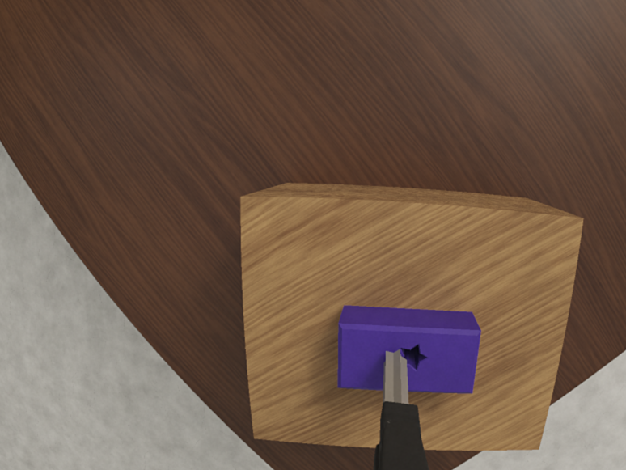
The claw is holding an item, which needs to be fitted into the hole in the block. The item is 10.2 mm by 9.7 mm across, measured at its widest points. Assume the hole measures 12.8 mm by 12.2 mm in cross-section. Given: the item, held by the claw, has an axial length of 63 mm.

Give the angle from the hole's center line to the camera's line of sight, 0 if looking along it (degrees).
25.1

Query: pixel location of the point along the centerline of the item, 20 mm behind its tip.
[394, 384]

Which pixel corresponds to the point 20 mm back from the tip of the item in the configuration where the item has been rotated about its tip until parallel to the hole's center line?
[395, 379]

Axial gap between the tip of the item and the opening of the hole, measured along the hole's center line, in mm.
2.0 mm

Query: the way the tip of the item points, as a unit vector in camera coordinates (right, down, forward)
[-0.02, -0.44, 0.90]

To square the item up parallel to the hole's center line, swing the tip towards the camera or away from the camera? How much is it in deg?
7.5 deg away

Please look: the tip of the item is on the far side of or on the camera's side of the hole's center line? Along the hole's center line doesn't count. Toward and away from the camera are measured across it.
camera's side

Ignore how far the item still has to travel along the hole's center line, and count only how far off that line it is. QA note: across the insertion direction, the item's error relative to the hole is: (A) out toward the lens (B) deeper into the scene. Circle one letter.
A

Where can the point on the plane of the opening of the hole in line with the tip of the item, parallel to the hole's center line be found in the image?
[394, 356]

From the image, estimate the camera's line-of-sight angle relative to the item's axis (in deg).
32.6

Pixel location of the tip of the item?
[394, 358]

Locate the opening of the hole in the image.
[412, 357]

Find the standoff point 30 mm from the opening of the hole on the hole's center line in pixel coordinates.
[415, 389]

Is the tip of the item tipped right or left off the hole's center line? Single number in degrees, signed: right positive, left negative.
0.8

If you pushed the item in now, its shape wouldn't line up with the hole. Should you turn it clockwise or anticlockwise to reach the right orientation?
Turn it anticlockwise.

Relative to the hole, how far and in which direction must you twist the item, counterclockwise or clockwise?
Twist it 5.5° counterclockwise.
